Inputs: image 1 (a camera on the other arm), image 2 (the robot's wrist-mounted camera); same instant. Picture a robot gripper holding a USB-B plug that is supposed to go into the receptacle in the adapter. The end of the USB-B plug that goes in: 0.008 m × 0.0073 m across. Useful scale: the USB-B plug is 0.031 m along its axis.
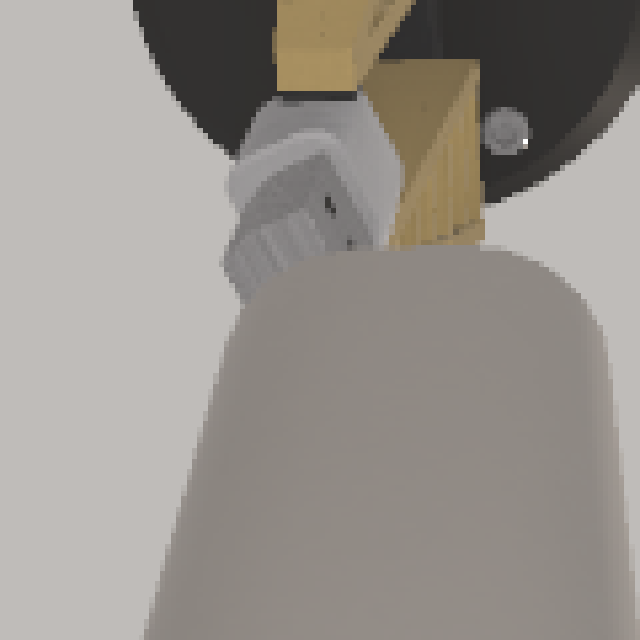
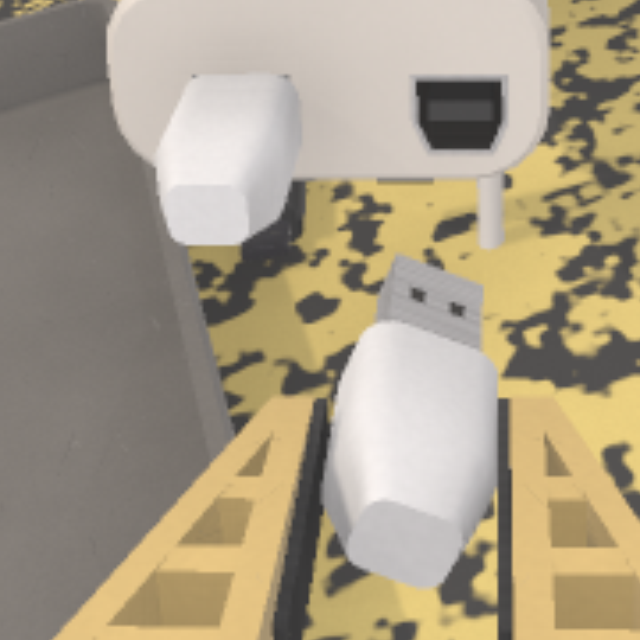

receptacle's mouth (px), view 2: [459, 114]
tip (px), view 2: [424, 301]
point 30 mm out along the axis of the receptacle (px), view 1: [383, 206]
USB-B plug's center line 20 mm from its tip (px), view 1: [320, 176]
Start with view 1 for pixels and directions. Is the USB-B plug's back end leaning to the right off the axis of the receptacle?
yes
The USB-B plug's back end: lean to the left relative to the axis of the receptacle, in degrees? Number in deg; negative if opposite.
-2
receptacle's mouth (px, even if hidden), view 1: [358, 383]
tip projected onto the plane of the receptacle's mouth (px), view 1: [251, 423]
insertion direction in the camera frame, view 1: [-0.04, 0.34, -0.94]
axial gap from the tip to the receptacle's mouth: 22.7 mm
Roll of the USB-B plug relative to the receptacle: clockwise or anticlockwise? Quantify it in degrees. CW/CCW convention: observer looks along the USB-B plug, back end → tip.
24 deg clockwise
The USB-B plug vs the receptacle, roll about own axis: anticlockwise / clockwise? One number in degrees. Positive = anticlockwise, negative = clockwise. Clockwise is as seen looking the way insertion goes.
-24
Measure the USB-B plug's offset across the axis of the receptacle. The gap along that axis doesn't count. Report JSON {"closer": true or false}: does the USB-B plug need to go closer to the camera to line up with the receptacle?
{"closer": true}
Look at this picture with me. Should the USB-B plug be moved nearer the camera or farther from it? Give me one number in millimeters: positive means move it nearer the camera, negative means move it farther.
+3.8 mm
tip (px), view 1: [285, 278]
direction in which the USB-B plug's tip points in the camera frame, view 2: [0.04, -0.36, 0.93]
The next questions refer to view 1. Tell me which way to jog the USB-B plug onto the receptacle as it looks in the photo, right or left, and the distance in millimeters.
Right, 5.8 millimeters
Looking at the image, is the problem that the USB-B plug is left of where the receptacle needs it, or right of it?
It's left of it.
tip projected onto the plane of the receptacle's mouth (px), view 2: [438, 172]
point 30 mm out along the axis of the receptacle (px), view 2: [445, 284]
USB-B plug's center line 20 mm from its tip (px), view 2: [412, 442]
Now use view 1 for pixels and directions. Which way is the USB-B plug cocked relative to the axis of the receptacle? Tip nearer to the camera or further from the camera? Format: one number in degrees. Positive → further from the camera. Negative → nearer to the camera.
2
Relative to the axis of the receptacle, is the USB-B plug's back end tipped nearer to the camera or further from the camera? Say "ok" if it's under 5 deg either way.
ok
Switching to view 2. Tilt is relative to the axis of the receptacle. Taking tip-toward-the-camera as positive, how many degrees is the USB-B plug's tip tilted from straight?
-3 degrees
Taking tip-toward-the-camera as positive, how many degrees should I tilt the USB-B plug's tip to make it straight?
3 degrees
